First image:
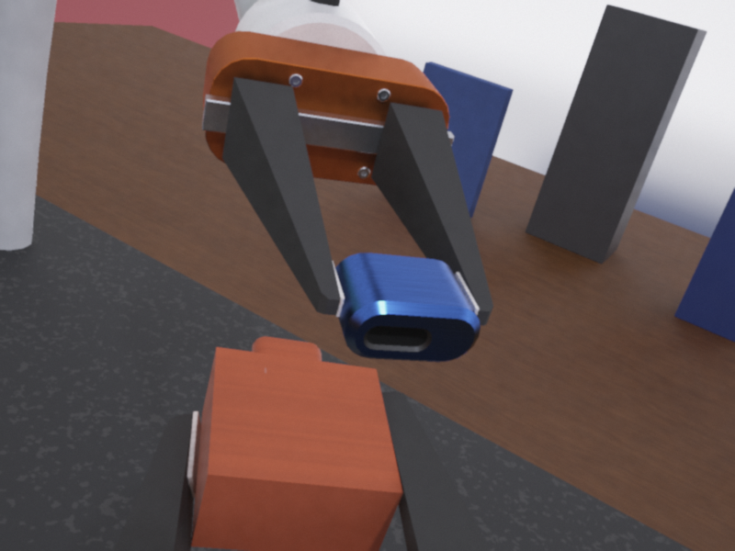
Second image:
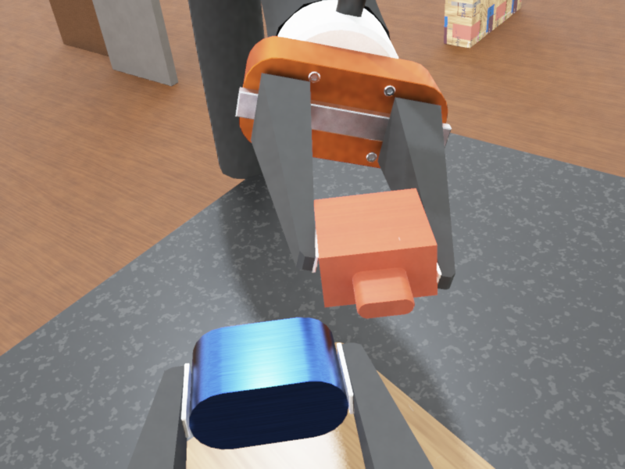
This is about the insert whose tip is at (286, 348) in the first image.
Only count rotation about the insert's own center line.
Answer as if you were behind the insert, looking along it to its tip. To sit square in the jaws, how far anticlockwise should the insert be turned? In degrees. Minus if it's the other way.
+17
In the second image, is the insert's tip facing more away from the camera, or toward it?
toward
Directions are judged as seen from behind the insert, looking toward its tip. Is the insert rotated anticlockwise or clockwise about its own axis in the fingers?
clockwise
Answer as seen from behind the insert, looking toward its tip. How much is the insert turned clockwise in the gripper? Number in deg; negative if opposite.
+17
